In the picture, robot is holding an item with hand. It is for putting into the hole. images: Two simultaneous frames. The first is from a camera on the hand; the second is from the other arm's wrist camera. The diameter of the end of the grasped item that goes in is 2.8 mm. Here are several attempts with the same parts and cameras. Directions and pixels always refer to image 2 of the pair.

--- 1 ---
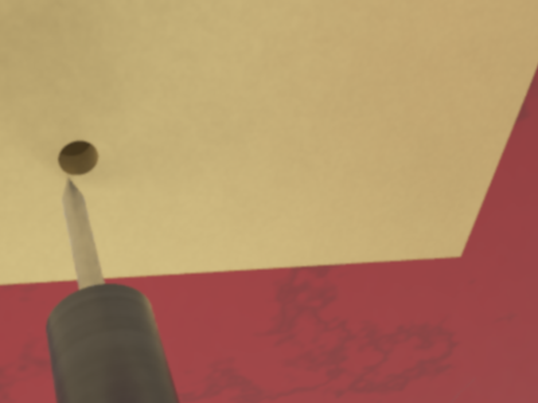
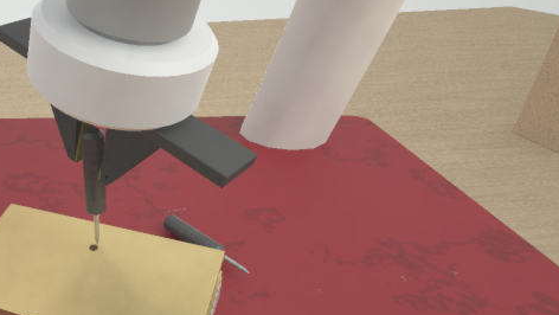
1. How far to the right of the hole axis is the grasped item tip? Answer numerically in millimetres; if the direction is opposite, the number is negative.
2.3
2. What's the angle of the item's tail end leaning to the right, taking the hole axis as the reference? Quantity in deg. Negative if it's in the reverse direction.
2
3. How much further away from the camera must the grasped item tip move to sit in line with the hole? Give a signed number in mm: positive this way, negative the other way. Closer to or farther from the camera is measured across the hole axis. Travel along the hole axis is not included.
-2.2
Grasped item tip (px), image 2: [97, 244]
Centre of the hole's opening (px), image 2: [93, 247]
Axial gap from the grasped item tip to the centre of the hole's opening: 0.2 mm

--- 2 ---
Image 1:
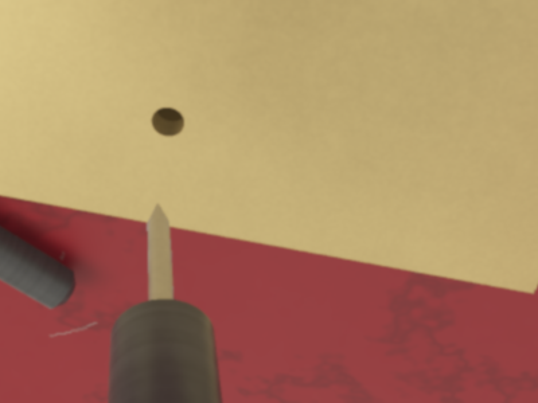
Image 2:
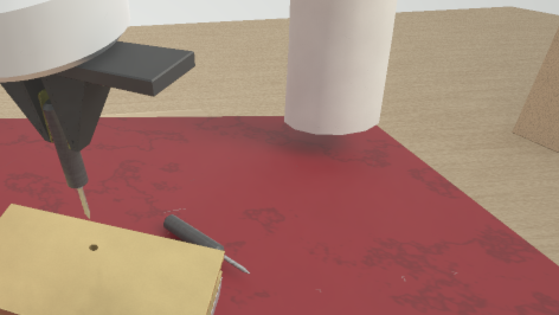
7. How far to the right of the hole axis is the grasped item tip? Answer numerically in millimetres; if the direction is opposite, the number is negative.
-0.6
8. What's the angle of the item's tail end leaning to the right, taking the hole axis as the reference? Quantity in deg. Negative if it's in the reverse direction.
-9
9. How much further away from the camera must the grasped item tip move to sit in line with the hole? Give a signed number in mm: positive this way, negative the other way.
-1.8
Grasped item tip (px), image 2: [89, 218]
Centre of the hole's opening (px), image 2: [93, 247]
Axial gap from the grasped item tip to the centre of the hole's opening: 19.8 mm

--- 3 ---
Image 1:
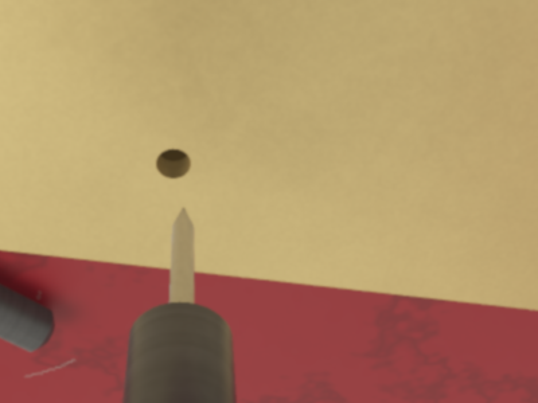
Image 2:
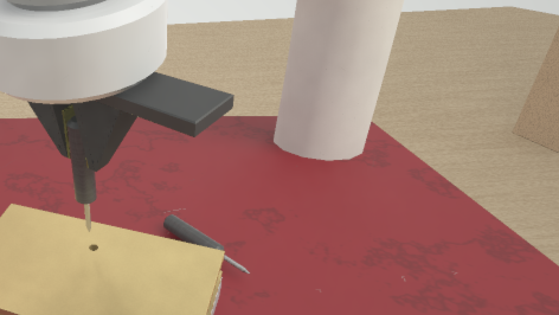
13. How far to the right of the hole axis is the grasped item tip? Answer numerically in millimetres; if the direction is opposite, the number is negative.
-1.4
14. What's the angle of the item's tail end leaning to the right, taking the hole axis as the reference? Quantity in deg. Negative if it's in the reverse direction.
1
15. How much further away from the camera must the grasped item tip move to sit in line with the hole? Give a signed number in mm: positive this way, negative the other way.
-0.2
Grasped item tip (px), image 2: [89, 232]
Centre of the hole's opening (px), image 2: [93, 247]
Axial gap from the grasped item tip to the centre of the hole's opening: 11.6 mm
